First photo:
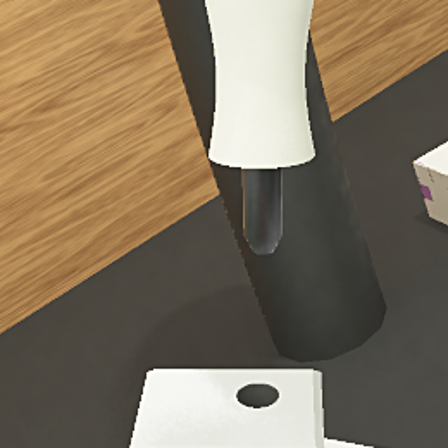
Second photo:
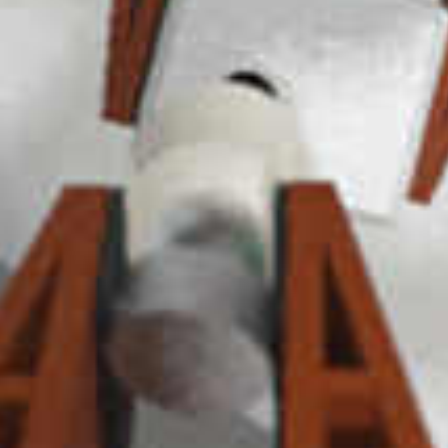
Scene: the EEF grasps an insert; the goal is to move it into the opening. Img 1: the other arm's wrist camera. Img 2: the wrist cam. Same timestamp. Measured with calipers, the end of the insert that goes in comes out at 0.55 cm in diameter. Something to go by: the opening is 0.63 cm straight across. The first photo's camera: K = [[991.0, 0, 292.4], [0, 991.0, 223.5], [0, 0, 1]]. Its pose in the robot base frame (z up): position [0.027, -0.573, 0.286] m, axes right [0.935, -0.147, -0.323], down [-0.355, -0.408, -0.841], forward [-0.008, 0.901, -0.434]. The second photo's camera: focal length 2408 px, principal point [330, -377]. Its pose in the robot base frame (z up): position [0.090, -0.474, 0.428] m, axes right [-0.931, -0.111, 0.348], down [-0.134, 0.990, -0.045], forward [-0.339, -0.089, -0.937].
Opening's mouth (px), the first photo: [257, 395]
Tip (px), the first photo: [263, 250]
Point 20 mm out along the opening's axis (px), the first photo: [255, 278]
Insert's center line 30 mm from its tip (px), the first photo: [260, 36]
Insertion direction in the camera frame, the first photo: [0.00, 0.91, 0.42]
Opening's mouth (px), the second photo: [244, 104]
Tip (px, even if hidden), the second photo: [229, 131]
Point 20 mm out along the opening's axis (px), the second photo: [242, 126]
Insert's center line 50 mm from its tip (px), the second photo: [200, 298]
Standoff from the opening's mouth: 24.3 mm
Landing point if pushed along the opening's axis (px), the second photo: [232, 103]
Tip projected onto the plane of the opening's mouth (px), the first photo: [265, 394]
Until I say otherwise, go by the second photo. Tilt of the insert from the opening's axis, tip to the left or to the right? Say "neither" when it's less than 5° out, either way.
neither
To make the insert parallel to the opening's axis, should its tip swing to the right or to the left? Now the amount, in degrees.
Left, 1.4°
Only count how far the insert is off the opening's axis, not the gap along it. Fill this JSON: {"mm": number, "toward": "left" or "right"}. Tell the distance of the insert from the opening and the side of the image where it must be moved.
{"mm": 1.2, "toward": "right"}
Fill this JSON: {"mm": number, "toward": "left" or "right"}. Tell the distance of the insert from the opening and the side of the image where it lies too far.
{"mm": 1.2, "toward": "left"}
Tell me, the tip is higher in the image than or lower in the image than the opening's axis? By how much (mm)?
Higher, 0.1 mm
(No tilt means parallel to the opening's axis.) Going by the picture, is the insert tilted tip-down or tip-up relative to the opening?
tip-up
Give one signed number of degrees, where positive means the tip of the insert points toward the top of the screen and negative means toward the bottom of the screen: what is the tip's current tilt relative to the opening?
6.5
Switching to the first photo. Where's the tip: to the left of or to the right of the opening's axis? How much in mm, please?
Right, 1.2 mm
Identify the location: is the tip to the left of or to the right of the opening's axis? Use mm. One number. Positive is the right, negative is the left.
1.2
